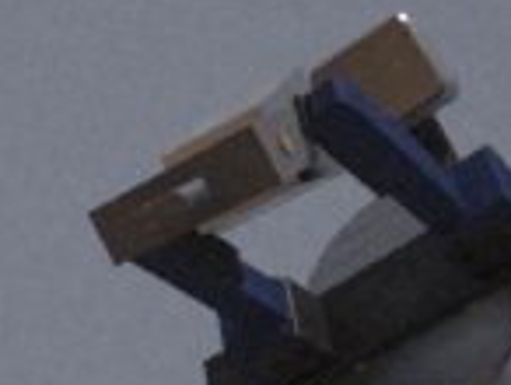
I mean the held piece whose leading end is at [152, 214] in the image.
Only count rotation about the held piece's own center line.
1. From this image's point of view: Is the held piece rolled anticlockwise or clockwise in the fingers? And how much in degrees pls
clockwise, 6°
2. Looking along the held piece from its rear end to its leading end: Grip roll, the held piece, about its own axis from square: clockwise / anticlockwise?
anticlockwise
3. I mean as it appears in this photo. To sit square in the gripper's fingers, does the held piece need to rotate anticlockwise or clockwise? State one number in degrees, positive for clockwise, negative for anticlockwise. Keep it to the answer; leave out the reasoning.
-6
